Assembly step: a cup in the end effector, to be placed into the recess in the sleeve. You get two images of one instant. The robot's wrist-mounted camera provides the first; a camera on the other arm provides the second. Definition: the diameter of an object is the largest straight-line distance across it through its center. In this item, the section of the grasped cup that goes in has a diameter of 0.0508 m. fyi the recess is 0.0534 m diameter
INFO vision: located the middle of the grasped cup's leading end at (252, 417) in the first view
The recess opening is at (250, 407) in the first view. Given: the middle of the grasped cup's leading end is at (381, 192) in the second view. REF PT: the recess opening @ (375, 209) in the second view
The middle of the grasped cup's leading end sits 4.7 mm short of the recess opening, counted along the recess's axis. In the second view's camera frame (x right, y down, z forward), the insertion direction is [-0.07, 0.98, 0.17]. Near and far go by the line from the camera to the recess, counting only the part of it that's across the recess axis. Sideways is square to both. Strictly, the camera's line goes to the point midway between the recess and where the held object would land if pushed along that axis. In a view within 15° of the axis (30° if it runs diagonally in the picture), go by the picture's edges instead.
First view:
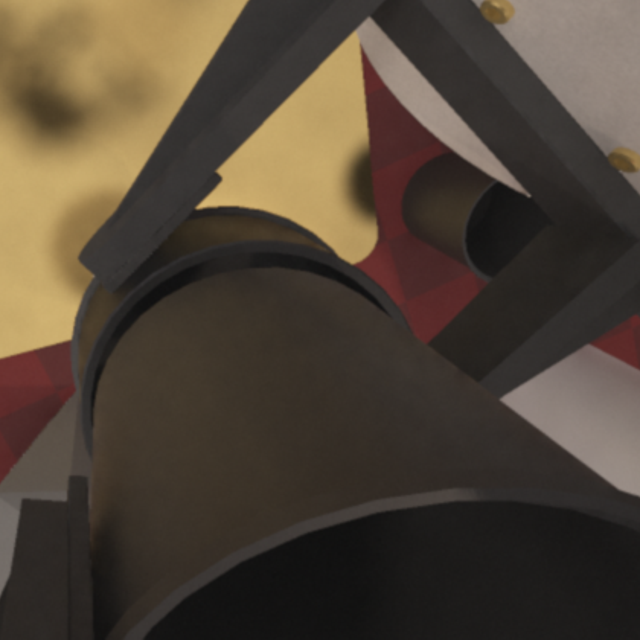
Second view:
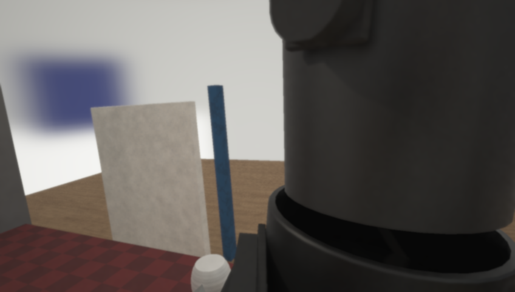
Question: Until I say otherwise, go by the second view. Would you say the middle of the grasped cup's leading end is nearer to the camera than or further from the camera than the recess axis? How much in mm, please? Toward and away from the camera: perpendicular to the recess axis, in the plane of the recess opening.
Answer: further, 1 mm

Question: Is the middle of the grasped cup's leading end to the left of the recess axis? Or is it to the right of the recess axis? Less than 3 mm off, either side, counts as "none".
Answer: none

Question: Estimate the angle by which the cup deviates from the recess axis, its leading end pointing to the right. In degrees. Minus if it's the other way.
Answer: 4

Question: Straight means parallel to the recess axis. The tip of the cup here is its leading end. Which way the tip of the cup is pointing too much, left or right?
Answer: It points too much to the right.

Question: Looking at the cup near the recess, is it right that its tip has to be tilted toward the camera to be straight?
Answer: No

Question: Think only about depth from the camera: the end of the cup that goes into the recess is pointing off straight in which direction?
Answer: Toward the camera
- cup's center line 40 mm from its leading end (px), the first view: (347, 620)
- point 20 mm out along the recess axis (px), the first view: (287, 471)
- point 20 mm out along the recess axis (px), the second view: (386, 135)
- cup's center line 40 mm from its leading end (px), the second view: (391, 35)
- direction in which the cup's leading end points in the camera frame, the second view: [-0.02, 0.99, 0.10]
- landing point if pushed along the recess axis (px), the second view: (378, 209)
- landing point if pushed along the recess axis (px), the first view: (245, 404)
